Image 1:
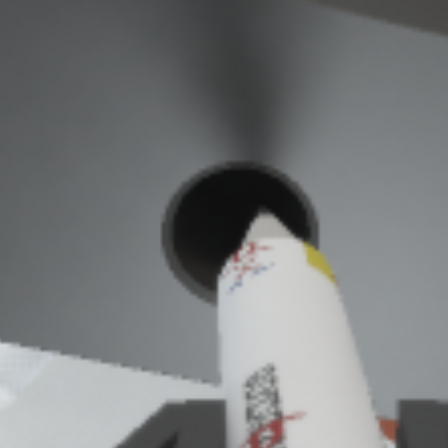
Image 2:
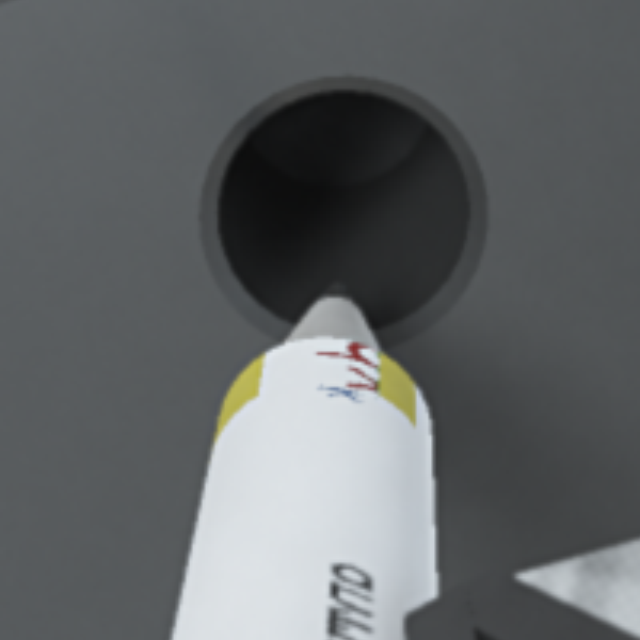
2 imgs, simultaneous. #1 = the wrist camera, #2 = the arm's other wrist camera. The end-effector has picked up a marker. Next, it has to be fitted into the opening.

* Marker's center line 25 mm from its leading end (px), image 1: [276, 287]
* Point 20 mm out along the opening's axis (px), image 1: [238, 297]
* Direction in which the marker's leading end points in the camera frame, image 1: [-0.08, -0.40, 0.91]
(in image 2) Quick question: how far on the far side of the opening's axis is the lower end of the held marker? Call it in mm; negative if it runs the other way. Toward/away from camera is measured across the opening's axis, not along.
5.0
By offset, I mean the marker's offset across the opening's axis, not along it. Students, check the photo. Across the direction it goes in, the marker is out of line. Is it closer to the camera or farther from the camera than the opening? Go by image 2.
Farther
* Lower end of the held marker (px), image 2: [337, 291]
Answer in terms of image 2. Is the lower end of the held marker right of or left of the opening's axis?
Left
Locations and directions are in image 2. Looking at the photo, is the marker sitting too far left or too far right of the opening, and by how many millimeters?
Too far left, 0.8 mm
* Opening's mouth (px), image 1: [240, 237]
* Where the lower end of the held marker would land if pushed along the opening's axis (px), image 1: [262, 208]
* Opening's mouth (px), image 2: [343, 220]
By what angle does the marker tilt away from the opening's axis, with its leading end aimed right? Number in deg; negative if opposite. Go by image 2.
3
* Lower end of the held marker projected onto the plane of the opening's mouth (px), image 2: [337, 285]
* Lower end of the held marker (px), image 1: [262, 212]
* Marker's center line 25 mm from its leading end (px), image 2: [325, 427]
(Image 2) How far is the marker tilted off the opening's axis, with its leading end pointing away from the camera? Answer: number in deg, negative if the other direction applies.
-1
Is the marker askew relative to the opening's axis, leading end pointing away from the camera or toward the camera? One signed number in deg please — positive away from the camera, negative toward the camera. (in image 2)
-1
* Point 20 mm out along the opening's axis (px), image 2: [349, 308]
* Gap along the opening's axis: 1.4 mm
